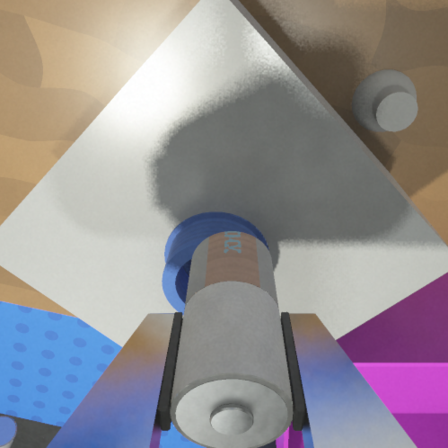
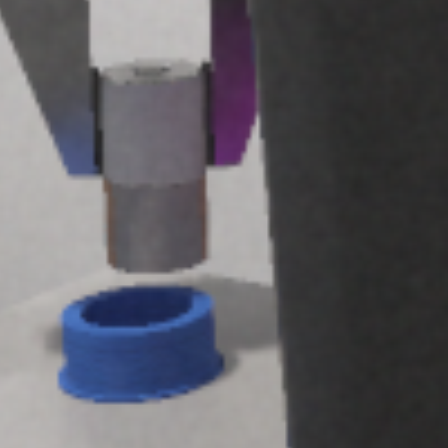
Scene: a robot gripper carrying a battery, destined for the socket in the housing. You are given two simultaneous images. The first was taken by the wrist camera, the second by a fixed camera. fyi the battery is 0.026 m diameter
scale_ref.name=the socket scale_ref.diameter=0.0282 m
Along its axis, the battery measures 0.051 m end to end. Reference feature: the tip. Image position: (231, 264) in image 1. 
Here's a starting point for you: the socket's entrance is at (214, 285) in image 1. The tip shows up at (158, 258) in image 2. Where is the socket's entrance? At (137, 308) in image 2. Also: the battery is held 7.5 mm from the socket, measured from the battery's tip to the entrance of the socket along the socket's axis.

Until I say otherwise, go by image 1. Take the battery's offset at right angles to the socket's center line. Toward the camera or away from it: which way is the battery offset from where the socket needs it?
Toward
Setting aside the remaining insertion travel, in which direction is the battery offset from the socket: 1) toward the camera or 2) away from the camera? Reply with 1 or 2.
1
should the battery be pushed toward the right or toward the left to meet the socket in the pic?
toward the left
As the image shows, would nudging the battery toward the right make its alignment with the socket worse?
Yes
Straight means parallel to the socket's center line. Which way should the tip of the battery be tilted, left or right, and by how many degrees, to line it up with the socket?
Right, 1.6 degrees
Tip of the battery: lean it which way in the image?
Right
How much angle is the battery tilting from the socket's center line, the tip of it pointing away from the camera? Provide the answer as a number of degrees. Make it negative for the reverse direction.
-0.4
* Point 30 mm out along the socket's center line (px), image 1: (207, 356)
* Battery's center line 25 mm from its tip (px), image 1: (231, 323)
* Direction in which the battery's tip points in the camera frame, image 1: [0.00, -0.45, 0.89]
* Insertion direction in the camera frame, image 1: [0.03, -0.45, 0.89]
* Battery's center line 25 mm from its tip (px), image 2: (154, 165)
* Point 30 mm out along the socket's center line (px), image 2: (129, 194)
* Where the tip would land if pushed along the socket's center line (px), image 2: (159, 286)
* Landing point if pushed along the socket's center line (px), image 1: (232, 250)
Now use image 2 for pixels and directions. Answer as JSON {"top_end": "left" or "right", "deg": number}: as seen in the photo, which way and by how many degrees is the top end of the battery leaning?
{"top_end": "right", "deg": 1.6}
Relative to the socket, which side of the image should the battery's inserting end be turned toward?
Right
